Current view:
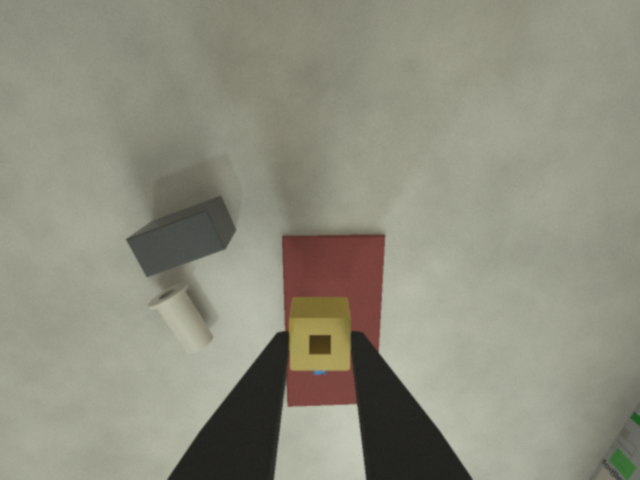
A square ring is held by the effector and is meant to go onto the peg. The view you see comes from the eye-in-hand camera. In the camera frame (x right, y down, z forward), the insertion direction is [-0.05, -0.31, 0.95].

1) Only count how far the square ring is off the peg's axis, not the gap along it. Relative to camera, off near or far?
Near
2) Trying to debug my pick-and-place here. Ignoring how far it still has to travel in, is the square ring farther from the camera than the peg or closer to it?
Closer
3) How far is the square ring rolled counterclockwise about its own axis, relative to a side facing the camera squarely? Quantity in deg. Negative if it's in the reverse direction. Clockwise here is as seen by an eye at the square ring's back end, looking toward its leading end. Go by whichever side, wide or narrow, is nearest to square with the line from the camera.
0
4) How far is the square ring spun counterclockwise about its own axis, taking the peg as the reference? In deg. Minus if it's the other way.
0
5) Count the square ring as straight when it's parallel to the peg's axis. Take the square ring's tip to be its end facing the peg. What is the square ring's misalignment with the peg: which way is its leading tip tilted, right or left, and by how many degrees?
Right, 3 degrees
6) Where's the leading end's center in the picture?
(320, 321)
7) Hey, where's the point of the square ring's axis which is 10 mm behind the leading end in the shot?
(320, 333)
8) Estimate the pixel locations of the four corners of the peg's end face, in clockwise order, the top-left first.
(314, 365), (324, 365), (324, 374), (314, 374)
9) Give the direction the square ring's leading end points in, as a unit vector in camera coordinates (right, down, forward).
[0.00, -0.31, 0.95]
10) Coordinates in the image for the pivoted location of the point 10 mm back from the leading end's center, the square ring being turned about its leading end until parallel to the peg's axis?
(321, 333)
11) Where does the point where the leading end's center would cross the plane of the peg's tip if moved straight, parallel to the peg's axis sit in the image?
(319, 317)
